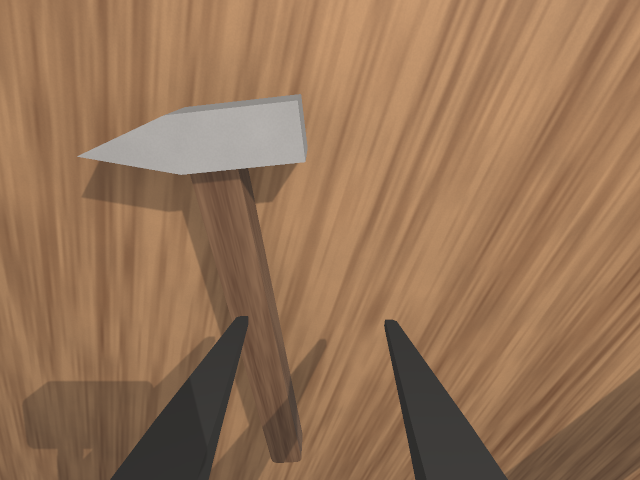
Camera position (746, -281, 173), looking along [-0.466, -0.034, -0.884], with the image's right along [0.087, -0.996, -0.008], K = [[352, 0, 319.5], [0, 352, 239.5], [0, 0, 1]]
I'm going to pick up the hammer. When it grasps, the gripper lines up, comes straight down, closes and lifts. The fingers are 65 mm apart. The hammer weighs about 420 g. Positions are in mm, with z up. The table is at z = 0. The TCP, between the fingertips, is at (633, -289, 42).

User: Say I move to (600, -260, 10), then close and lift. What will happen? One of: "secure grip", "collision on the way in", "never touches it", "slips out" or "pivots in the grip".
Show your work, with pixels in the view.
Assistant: Open fingertips: (211, 323) and (319, 325)
Their height above the table: 10 mm
Way in: clear.
The fingers overlap it by 9 mm from their tips.
Width at the pads: 23 mm
Once gripped, the pads press on it about 10° from head-on.
Weight: about 420 g
Center of mass: (225, 172), 95 mm horizontally from the middle of where it's gripped
That's more twist than the pads can resist.
Answer: pivots in the grip
